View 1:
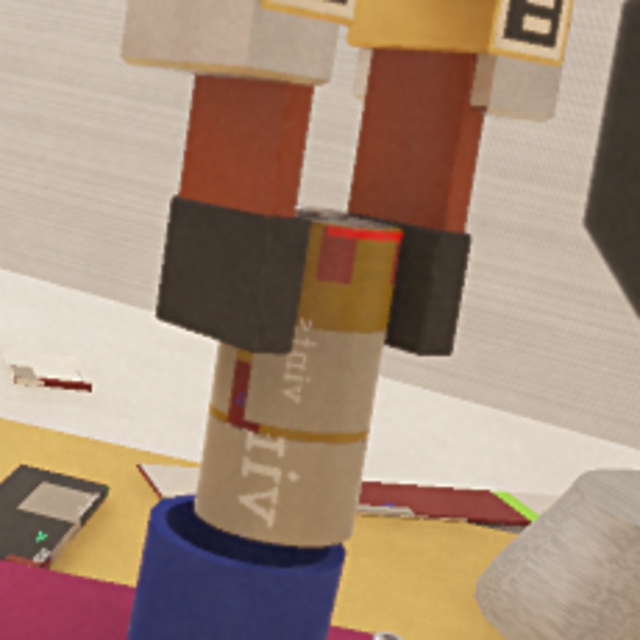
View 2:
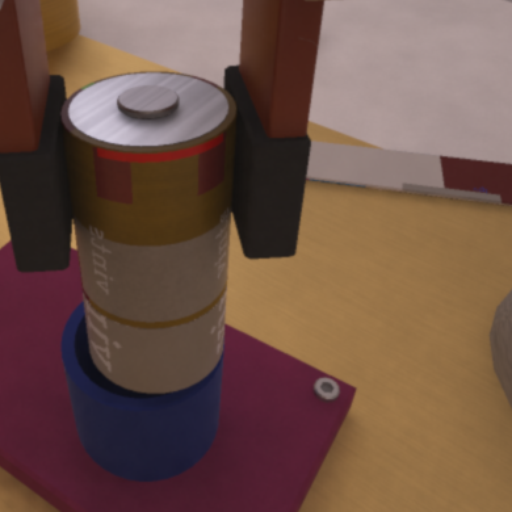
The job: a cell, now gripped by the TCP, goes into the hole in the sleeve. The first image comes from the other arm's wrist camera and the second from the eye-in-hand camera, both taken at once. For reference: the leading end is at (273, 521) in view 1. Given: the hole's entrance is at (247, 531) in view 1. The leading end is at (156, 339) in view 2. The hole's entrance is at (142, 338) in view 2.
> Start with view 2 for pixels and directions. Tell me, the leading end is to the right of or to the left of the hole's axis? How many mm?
3 mm right
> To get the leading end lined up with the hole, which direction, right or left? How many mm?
3 mm left
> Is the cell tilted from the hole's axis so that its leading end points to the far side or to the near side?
near side
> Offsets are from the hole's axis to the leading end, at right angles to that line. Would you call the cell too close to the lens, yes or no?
Yes
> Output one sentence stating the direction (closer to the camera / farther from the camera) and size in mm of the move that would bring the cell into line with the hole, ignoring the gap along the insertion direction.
Move it 3 mm farther from the camera.
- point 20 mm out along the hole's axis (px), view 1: (271, 416)
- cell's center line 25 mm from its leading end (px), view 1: (295, 371)
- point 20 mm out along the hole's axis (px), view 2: (138, 268)
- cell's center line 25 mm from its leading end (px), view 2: (152, 238)
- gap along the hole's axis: 3 mm
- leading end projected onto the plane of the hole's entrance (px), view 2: (156, 348)
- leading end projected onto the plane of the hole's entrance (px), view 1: (269, 536)
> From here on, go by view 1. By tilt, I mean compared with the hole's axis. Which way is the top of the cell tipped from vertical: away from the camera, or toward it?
away
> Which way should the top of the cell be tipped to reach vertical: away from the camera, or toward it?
toward
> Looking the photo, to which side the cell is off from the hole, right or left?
Right
